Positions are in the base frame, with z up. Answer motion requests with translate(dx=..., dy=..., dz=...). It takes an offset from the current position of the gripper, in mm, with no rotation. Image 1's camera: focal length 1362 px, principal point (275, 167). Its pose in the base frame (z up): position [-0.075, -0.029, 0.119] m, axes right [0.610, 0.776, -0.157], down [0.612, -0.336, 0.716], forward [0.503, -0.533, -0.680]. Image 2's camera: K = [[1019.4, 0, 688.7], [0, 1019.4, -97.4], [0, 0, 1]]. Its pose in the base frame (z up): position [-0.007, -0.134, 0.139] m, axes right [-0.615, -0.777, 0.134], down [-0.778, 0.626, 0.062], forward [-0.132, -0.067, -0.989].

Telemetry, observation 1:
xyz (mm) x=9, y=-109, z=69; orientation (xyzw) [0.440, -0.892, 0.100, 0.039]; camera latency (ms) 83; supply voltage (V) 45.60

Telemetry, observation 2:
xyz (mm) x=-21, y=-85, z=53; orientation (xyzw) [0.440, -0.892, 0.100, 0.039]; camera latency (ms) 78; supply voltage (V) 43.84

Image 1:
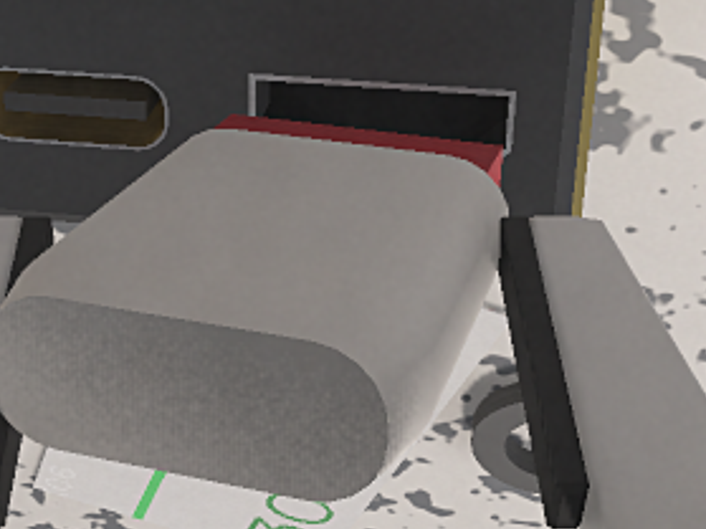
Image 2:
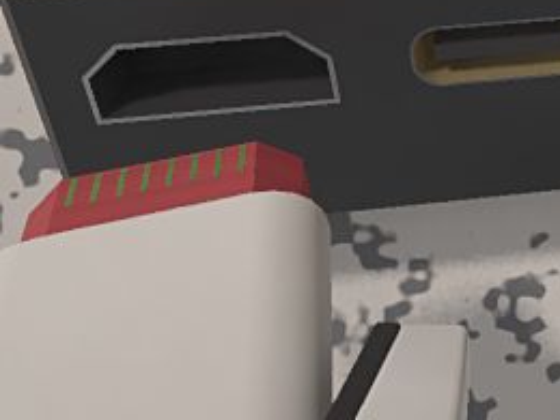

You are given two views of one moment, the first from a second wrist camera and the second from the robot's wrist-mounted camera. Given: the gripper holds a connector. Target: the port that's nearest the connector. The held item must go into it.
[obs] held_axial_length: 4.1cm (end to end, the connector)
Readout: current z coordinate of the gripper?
53 mm
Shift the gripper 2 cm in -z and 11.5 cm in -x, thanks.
translate(dx=-115, dy=0, dz=-20)
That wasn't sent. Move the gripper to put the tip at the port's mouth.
translate(dx=6, dy=-4, dz=-13)
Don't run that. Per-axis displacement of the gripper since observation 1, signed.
x=-30, y=24, z=-16
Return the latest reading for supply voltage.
43.84 V
